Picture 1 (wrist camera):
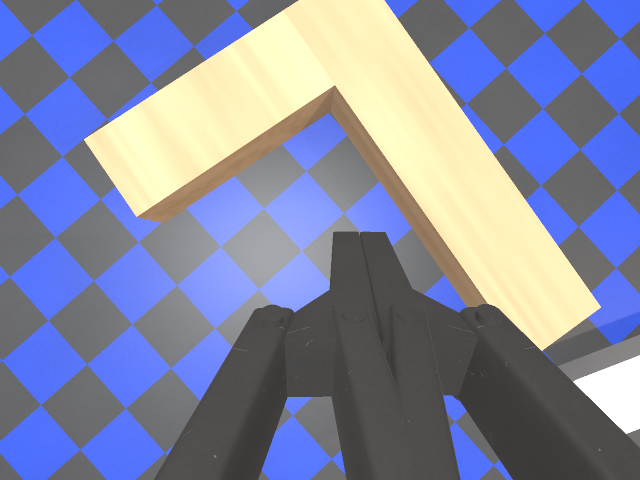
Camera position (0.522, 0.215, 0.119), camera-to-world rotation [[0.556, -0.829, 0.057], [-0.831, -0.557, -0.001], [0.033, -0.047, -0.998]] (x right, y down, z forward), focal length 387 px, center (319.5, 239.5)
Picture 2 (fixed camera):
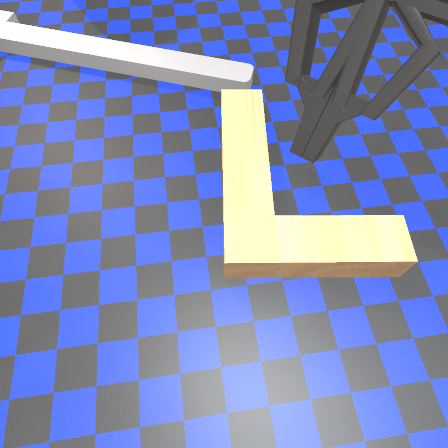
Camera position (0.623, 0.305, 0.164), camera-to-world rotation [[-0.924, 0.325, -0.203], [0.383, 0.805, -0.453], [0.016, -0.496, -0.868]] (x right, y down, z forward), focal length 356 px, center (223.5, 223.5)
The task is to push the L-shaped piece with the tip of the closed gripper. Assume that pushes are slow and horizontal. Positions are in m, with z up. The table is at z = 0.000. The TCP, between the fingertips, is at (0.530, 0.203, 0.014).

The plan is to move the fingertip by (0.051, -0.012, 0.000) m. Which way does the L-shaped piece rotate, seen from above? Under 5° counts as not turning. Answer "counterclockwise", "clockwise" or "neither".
counterclockwise
